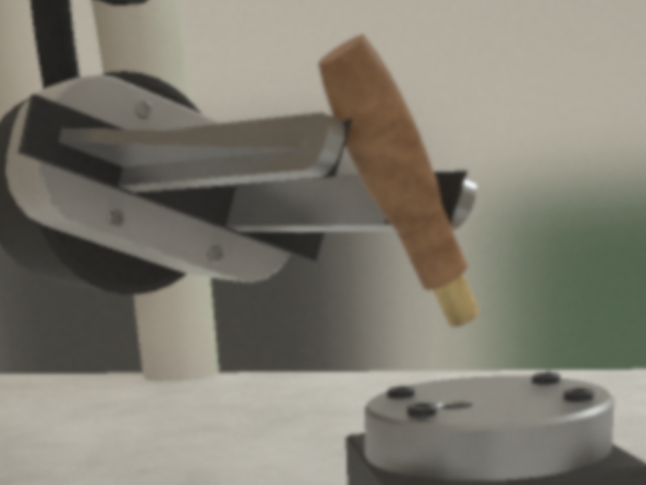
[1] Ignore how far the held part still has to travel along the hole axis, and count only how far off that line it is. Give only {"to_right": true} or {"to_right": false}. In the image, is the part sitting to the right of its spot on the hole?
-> {"to_right": true}
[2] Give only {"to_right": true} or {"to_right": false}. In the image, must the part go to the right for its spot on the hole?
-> {"to_right": false}
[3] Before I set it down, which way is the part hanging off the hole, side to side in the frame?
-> Right
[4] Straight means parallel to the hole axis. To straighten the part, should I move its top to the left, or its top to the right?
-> Top to the right
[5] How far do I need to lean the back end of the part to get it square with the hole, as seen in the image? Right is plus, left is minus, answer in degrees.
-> 23°
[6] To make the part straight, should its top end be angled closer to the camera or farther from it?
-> It should be angled farther from the camera.
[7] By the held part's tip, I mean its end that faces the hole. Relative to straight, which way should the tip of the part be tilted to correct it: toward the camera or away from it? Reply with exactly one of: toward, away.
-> toward
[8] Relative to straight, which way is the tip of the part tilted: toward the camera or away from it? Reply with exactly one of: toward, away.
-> away
